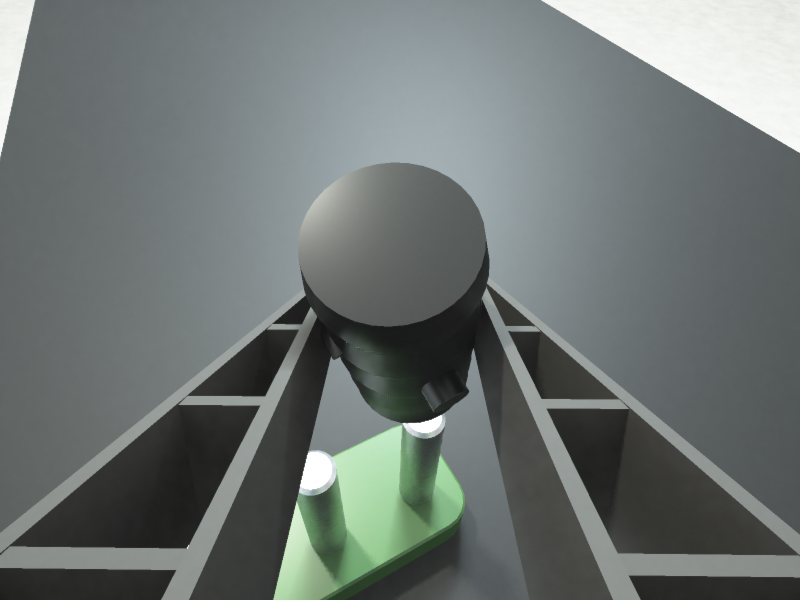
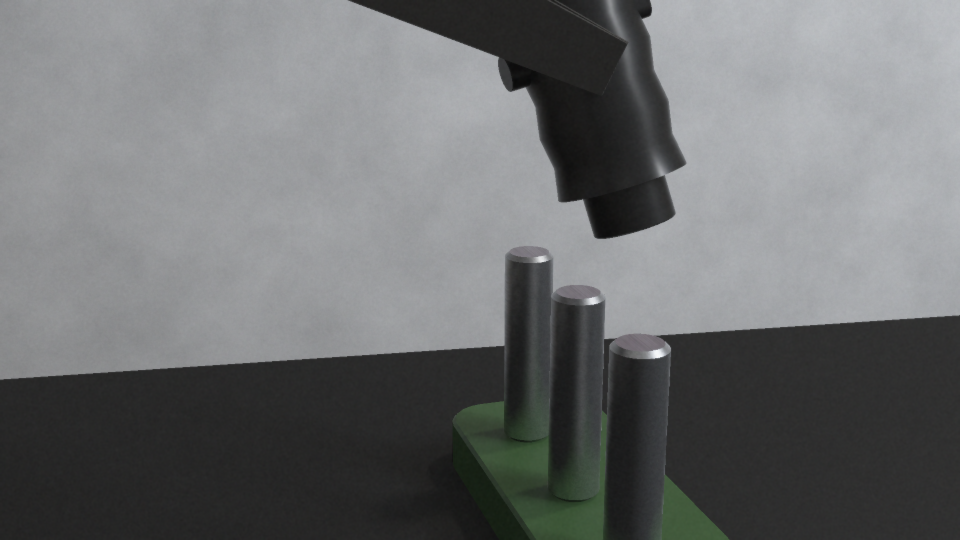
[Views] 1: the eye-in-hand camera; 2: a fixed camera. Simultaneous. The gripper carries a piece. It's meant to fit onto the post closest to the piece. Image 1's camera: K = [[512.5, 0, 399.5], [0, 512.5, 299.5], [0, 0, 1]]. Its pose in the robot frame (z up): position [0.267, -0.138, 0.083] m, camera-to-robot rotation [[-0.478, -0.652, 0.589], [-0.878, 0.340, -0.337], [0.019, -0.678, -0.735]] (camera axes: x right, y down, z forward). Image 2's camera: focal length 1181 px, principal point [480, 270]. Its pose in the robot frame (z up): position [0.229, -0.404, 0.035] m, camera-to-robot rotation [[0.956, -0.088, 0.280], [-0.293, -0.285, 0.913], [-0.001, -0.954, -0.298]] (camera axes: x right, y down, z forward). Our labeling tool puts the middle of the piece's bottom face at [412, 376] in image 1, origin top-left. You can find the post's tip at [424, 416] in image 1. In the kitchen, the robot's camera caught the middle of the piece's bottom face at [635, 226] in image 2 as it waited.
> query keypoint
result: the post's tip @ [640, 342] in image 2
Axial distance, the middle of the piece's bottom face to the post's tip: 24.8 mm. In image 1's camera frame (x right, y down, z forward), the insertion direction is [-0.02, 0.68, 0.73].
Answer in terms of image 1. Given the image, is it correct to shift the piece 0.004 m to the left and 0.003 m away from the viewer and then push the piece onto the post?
No. That move goes the wrong way. Tilt the piece's rear end 3 deg to the right and 19 deg away from the viewer, pivoting on its lower end. Shift the piece 0.004 m to the right and 0.003 m away from the viewer. Then slide it straight on.
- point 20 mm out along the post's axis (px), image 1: [428, 379]
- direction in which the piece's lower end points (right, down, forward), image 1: [0.06, 0.40, 0.91]
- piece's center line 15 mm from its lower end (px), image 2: [615, 159]
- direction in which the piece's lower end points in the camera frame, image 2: [0.30, 0.94, 0.14]
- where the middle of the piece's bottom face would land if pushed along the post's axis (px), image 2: [630, 334]
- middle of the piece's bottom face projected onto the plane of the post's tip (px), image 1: [409, 423]
